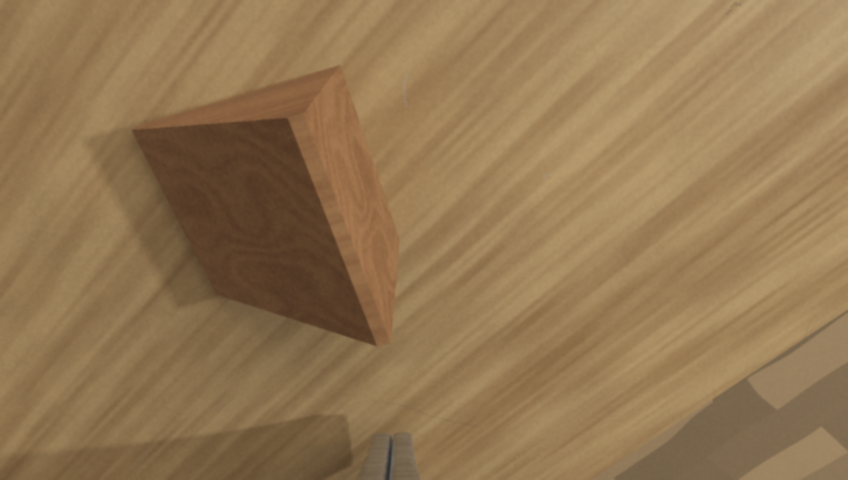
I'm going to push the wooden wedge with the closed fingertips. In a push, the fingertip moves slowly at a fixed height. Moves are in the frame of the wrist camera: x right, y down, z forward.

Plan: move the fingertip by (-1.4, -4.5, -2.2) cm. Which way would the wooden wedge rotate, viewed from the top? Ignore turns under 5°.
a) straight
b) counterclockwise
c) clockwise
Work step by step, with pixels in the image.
The push goes from (394, 458) to (306, 245).
In the image, it goes mostly up.
The center of mass is at (288, 202).
The push's line passes through the center of mass.
Pushing up, through the center of mass, slides it with almost no turn.
Answer: a
